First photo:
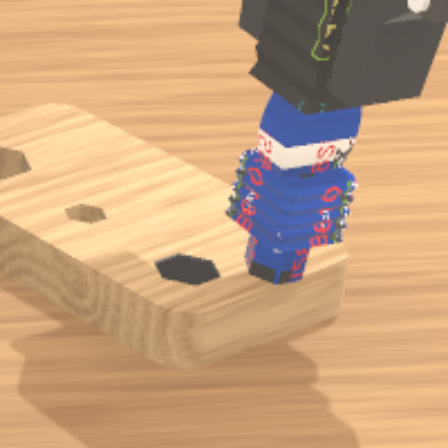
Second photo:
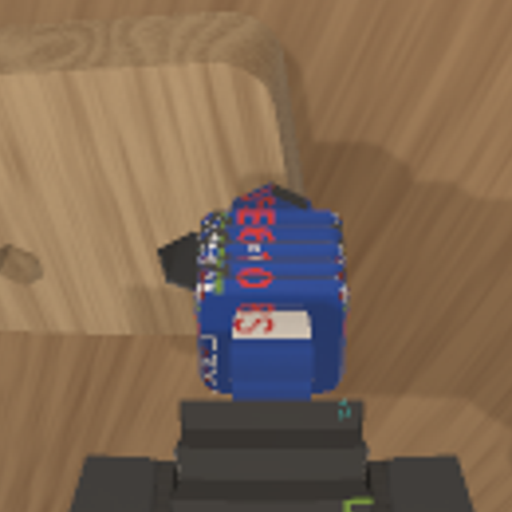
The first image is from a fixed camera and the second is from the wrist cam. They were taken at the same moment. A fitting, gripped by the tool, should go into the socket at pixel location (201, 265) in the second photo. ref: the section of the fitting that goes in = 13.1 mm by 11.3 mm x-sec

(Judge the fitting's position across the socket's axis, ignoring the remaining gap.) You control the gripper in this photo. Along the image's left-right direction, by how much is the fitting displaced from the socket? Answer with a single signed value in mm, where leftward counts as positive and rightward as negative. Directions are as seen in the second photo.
-9.0 mm
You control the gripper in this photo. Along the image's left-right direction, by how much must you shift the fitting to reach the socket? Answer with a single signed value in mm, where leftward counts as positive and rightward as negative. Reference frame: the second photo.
+9.0 mm
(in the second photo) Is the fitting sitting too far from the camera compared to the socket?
No
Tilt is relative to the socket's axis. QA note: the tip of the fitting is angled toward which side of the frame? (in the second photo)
Left
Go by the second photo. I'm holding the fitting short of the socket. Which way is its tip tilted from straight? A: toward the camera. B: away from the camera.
B
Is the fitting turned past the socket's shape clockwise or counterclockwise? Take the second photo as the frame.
clockwise
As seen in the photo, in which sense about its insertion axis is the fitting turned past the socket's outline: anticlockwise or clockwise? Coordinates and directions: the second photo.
clockwise
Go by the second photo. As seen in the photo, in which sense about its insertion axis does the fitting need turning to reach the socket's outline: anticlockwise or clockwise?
anticlockwise
